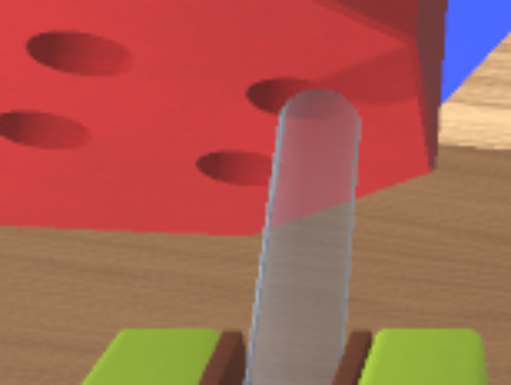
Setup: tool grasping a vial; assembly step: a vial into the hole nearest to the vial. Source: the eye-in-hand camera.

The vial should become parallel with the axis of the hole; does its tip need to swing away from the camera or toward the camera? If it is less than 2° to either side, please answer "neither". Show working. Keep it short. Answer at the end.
If it were straight, the vial would be seen about 67° from end-on
It's seen about 32° from end-on
Its rear end leans 67 - 32 = 35° toward the camera, so its tip points away from the camera
Final answer: Toward
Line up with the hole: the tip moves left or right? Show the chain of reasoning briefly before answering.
Tip at [320, 119], hole at [297, 99]
Gap along the axis ≈ 2.2 mm
Pushed straight in, it lands at [321, 99]
Its miss has a component of 24.6 px right
Scale that way ≈ 10.06 px/mm
Offset = 24.6 / 10.06 = 2.4 mm
Final answer: Left
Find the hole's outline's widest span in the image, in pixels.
102 px
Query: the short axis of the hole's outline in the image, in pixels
40 px
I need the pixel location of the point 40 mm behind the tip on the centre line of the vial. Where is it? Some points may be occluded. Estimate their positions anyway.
[295, 360]
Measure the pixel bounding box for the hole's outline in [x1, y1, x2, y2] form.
[246, 78, 347, 119]
